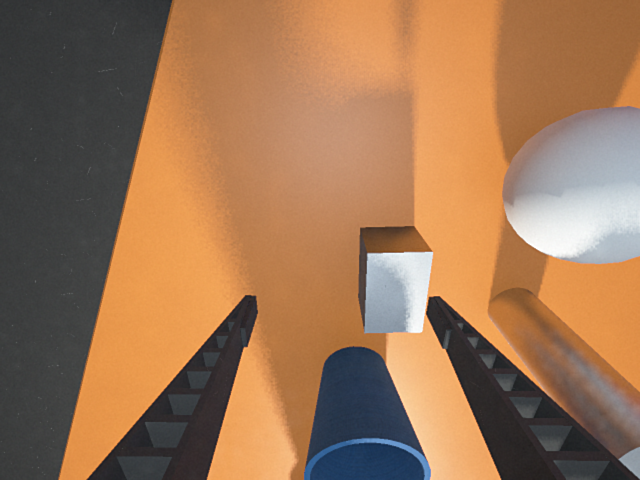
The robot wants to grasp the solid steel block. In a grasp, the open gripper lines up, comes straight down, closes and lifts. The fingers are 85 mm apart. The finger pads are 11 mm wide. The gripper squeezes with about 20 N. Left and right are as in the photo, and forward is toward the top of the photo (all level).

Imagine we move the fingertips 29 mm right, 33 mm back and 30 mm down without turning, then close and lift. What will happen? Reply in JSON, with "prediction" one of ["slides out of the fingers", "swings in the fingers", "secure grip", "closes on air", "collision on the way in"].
{"prediction": "secure grip"}
